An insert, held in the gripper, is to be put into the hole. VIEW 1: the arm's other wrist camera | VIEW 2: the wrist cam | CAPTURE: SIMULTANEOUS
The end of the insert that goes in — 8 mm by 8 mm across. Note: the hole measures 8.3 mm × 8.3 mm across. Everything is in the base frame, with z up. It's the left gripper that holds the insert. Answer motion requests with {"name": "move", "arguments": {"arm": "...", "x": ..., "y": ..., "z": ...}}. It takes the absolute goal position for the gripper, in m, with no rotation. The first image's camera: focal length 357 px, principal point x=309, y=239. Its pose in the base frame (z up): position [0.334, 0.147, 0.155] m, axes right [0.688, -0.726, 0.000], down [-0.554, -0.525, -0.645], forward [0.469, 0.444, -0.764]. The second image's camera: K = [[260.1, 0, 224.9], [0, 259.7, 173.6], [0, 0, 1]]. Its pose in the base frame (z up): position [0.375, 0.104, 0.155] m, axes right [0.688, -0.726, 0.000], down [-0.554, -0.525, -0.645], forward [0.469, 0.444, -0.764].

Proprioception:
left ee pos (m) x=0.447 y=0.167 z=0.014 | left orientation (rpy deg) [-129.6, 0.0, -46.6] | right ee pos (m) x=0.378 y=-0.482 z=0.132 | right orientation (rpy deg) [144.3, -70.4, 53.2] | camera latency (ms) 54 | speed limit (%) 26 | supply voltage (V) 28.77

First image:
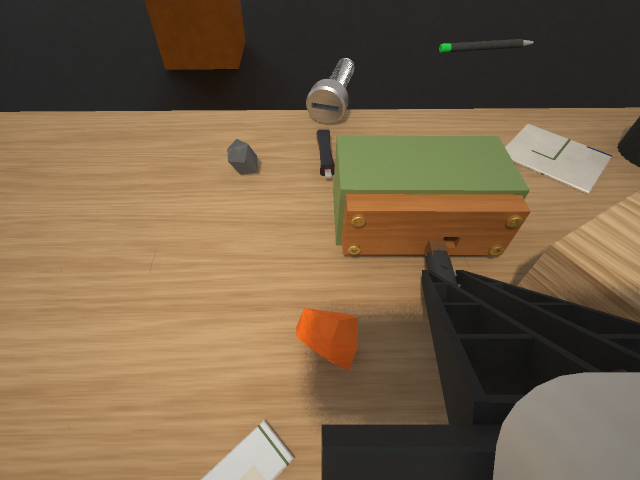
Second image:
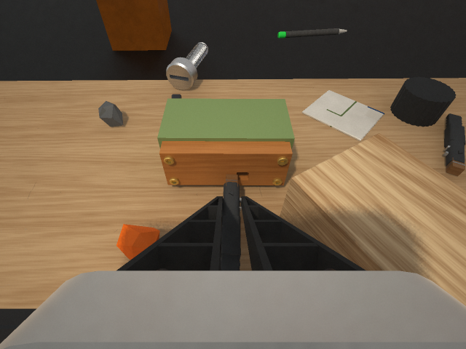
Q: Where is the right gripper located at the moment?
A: x=0.378 y=-0.482 z=0.132

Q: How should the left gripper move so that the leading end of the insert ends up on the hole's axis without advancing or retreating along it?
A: {"name": "move", "arguments": {"arm": "left", "x": 0.452, "y": 0.161, "z": 0.015}}
